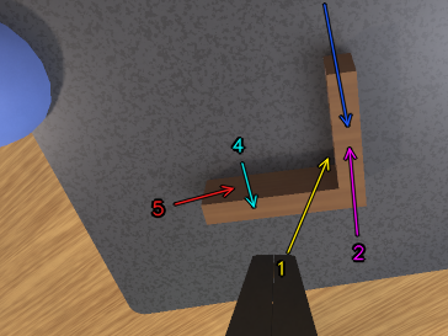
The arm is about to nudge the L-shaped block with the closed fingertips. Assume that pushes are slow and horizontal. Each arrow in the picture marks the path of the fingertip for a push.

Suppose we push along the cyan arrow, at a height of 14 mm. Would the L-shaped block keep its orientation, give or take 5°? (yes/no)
no
